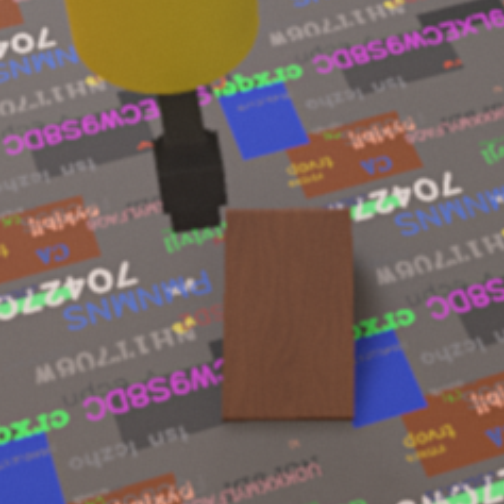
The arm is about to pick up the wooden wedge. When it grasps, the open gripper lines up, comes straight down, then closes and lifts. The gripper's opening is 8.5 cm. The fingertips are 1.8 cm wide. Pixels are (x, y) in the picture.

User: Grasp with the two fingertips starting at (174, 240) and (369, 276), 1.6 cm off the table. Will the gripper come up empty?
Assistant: No.
